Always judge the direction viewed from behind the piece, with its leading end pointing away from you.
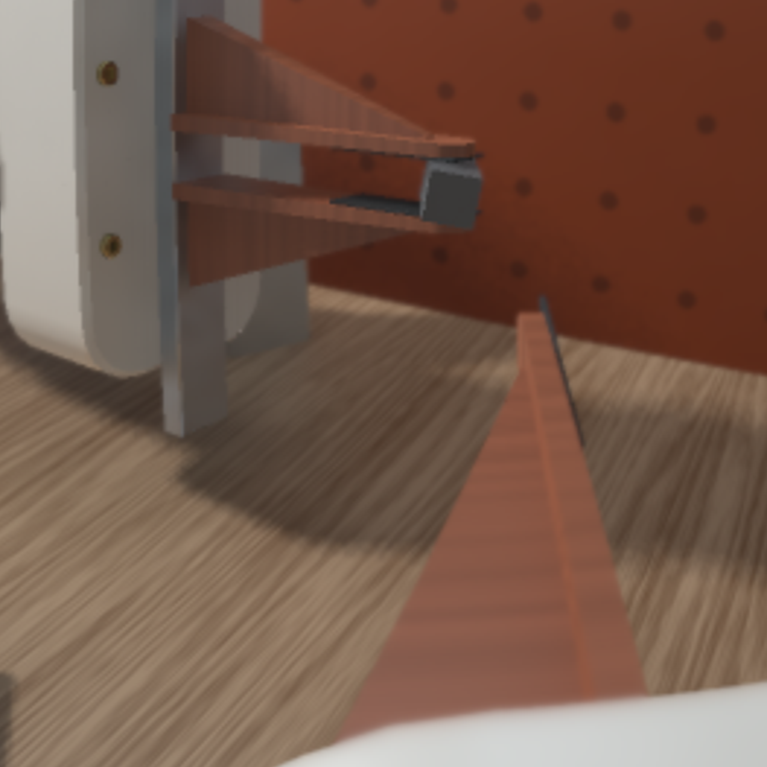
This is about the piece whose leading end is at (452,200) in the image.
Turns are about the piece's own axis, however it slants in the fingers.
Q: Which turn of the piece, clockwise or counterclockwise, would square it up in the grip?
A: clockwise
